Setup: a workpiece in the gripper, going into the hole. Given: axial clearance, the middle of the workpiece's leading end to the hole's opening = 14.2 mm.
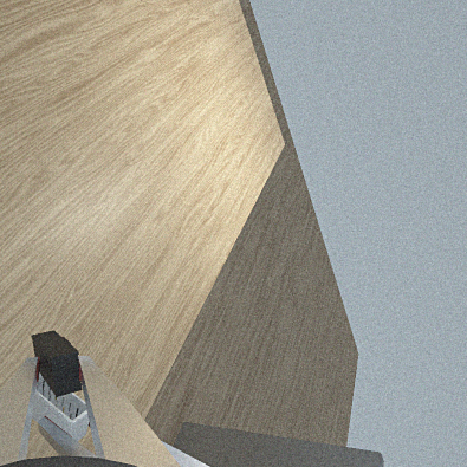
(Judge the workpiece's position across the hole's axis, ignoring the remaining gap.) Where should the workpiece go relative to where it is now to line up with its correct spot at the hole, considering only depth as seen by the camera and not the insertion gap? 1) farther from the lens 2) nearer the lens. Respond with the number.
1
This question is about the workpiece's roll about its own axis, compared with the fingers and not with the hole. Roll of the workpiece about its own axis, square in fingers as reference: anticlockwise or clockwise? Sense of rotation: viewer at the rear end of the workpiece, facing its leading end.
Anticlockwise
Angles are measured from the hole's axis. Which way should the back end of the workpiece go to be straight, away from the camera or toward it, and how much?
Toward the camera, 13 degrees.
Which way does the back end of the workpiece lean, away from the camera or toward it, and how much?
Away from the camera, 13 degrees.
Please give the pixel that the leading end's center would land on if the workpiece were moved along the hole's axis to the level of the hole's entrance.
(54, 396)
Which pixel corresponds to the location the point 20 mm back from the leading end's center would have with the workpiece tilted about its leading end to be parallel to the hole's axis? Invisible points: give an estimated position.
(61, 351)
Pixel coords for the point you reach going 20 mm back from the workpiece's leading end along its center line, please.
(53, 347)
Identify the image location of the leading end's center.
(57, 378)
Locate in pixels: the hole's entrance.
(57, 394)
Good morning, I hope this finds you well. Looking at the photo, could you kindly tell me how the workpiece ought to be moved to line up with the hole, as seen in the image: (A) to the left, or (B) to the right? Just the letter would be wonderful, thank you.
B
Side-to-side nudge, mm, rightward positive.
1 mm
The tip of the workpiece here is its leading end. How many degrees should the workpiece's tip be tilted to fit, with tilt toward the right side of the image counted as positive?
-15°
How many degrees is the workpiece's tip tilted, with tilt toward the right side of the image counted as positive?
15°
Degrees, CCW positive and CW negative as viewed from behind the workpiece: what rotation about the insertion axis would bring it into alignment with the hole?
26°
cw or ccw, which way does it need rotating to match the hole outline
ccw
